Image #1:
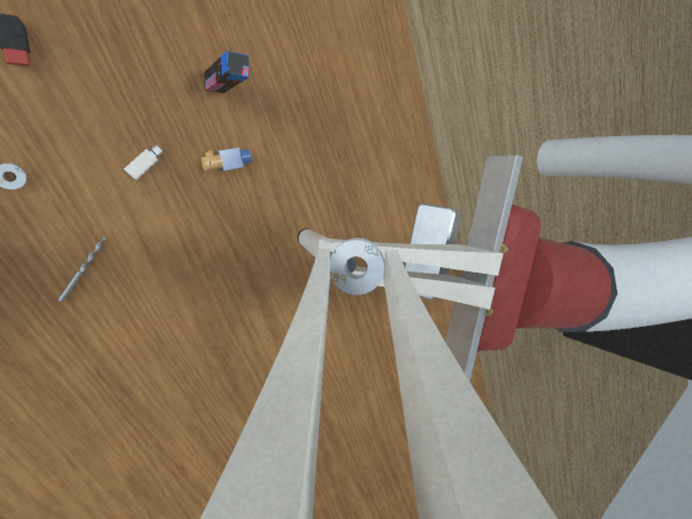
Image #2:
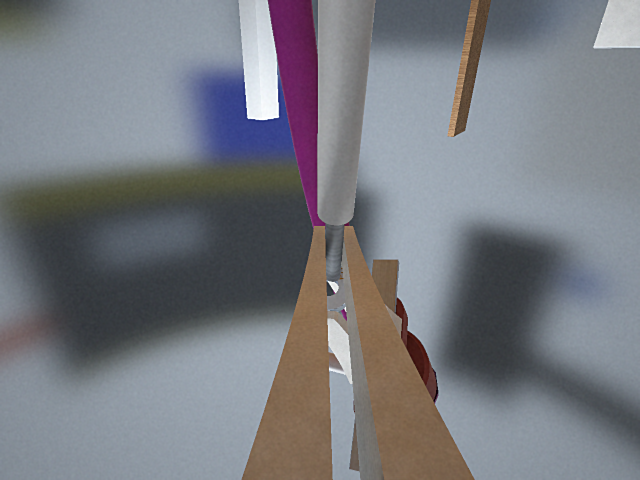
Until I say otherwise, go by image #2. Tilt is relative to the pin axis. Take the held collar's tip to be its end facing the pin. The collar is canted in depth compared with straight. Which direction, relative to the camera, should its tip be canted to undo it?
Away from the camera
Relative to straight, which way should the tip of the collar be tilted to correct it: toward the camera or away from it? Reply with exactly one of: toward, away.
away
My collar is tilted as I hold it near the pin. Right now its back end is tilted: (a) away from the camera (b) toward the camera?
a
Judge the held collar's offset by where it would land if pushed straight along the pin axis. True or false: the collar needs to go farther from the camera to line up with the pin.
True
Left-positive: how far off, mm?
1.3 mm
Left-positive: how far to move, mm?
-1.3 mm
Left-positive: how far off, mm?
1.3 mm
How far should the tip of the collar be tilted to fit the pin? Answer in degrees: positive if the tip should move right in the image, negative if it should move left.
+4°
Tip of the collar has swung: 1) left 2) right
1
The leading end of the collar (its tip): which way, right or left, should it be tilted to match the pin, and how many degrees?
Right, 4°
